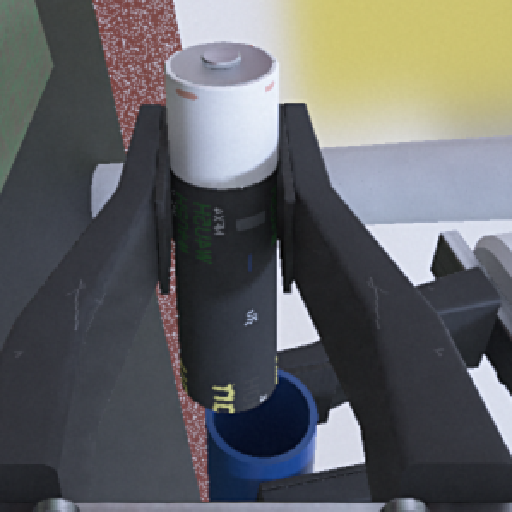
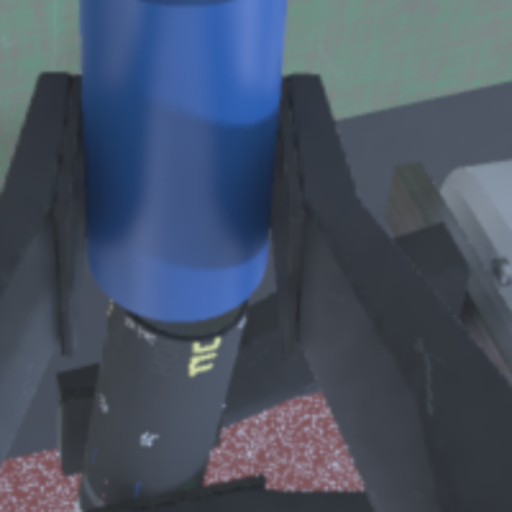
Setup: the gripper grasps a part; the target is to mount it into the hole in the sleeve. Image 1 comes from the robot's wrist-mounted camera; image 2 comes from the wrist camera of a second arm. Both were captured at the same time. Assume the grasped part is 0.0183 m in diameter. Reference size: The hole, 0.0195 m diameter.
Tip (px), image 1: [228, 375]
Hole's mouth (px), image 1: [261, 412]
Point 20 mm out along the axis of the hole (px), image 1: [261, 343]
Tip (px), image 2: [182, 286]
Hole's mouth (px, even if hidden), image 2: [177, 250]
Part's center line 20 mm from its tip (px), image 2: [161, 383]
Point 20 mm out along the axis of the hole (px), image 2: [175, 355]
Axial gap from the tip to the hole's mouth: 14 mm
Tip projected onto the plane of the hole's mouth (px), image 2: [184, 209]
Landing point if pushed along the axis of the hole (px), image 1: [229, 424]
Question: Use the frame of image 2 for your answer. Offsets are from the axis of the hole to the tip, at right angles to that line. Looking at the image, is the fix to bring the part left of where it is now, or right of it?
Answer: The fix is to bring it left.
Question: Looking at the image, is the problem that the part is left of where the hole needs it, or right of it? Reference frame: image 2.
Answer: It's right of it.
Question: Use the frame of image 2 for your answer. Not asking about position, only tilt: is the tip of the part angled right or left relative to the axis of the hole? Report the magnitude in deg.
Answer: 7 degrees right
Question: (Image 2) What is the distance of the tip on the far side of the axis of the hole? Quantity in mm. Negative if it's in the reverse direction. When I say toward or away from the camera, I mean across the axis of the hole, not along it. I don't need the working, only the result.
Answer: 7
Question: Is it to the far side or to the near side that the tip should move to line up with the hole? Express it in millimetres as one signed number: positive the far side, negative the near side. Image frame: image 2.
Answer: -7
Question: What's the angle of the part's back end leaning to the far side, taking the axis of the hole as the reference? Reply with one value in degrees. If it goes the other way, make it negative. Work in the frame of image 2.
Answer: -2
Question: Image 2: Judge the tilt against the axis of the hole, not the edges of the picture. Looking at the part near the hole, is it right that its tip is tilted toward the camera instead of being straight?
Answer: No
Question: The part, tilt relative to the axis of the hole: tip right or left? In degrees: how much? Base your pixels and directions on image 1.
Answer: 1 degree right
